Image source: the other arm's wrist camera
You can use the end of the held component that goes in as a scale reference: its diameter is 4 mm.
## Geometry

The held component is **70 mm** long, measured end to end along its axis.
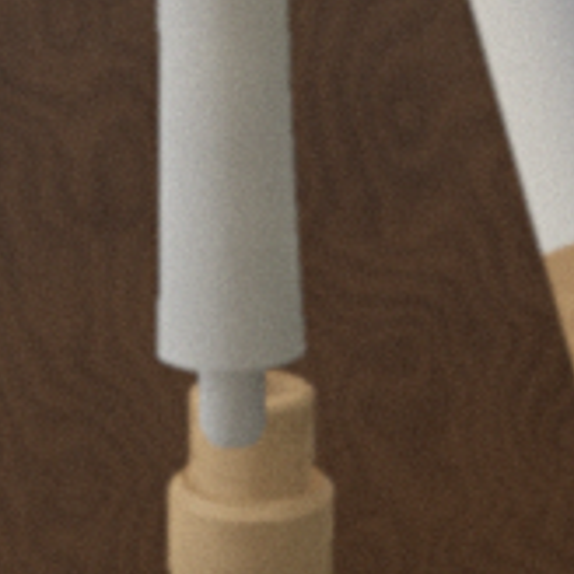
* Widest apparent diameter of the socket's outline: 67 px
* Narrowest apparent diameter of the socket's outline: 22 px
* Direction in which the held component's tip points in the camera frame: [0.03, 0.94, 0.33]

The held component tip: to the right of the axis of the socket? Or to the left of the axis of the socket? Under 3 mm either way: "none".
none

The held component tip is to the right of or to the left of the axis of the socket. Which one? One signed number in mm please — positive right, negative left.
-1
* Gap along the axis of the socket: 0 mm
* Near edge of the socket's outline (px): [252, 398]
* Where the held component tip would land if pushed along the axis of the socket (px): [233, 442]

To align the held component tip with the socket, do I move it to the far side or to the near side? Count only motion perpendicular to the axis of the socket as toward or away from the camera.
Far side

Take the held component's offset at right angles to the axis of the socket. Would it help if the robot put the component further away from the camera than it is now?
Yes

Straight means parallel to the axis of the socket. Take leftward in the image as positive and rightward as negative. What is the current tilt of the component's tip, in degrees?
-2°
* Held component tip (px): [233, 439]
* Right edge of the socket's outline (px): [286, 387]
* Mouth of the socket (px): [252, 387]
